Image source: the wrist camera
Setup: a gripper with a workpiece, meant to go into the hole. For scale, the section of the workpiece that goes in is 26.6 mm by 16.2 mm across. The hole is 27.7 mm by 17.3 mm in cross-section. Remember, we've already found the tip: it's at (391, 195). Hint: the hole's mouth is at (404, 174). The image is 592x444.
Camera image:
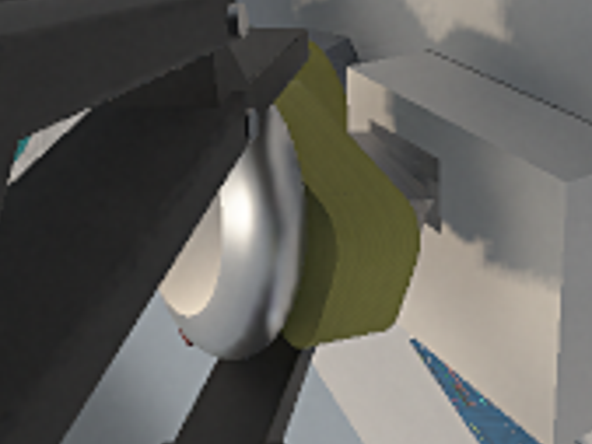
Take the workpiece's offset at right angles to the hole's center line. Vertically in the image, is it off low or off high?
Low
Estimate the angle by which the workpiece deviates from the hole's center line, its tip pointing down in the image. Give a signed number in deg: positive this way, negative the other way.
10
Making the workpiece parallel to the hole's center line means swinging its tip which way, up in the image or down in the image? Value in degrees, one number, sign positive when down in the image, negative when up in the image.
-10
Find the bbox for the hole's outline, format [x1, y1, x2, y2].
[369, 118, 440, 234]
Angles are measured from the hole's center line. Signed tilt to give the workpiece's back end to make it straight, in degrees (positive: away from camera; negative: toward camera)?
+6°
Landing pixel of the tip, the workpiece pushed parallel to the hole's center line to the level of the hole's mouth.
(414, 188)
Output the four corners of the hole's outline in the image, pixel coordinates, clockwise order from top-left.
(369, 118), (440, 159), (440, 234), (372, 187)
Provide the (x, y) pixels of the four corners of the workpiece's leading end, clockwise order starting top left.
(372, 133), (433, 198), (412, 259), (354, 191)
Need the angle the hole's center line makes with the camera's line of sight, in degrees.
61°
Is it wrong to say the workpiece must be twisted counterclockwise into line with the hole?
No
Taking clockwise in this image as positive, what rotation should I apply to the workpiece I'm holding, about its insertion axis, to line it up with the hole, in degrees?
-13°
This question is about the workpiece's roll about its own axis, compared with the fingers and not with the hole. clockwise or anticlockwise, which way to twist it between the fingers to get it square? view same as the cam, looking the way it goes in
anticlockwise
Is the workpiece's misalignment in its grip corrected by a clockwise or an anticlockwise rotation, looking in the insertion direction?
Anticlockwise
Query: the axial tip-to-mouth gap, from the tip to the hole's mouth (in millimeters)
6 mm
